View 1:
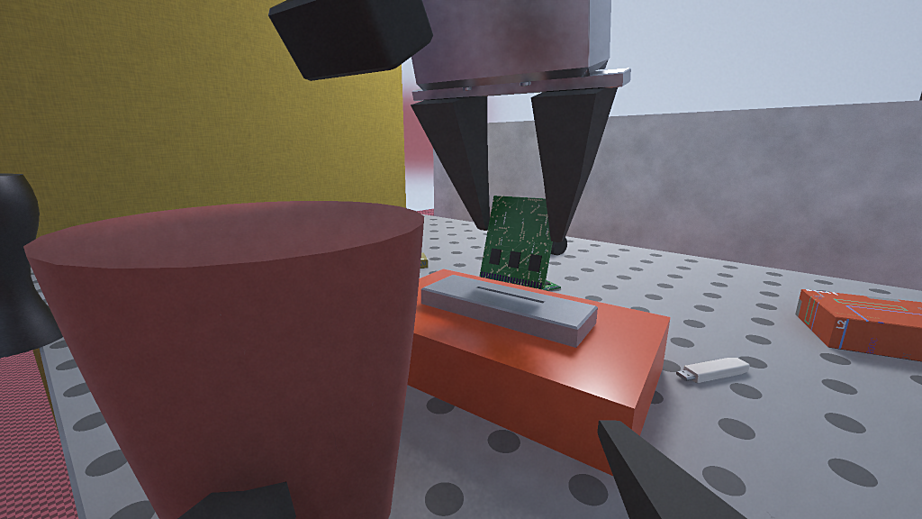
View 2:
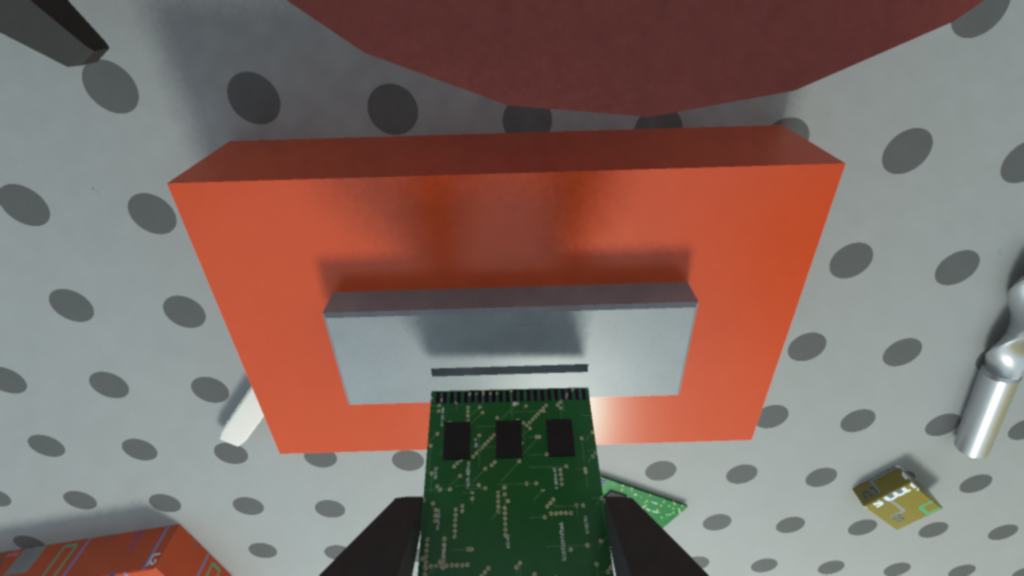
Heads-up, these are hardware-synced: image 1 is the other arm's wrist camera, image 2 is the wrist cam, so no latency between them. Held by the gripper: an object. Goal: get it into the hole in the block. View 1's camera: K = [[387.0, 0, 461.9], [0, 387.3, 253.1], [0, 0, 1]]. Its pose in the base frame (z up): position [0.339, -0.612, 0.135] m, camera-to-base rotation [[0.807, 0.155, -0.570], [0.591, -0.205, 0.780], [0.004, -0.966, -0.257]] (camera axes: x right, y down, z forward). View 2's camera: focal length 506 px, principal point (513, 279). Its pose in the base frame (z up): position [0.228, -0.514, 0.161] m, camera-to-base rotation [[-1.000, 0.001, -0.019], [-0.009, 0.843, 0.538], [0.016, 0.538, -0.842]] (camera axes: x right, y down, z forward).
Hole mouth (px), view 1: (508, 294)
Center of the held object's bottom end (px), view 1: (510, 283)
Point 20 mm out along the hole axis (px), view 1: (509, 264)
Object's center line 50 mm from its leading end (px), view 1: (523, 205)
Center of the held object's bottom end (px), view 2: (510, 390)
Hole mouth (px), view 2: (509, 370)
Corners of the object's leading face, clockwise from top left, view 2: (432, 390), (587, 386), (586, 389), (433, 393)
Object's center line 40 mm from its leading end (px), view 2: (514, 541)
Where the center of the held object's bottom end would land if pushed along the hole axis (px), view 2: (509, 373)
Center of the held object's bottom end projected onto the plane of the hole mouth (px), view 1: (509, 293)
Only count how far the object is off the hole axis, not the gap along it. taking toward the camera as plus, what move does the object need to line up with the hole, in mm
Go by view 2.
+1.2 mm
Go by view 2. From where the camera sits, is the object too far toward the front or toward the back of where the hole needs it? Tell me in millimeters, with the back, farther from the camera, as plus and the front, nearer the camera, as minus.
+1.2 mm
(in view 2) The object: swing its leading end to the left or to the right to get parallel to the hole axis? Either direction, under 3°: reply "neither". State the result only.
neither
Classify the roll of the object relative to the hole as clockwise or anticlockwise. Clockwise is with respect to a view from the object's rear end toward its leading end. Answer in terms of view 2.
Clockwise
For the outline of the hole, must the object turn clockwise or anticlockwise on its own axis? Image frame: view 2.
Anticlockwise
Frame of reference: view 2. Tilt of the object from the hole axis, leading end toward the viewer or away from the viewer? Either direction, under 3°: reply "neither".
Toward
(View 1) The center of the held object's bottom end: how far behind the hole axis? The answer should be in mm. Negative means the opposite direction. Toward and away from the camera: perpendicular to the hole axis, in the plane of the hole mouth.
1.1
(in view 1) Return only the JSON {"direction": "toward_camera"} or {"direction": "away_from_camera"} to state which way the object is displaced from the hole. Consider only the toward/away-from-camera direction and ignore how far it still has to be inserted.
{"direction": "away_from_camera"}
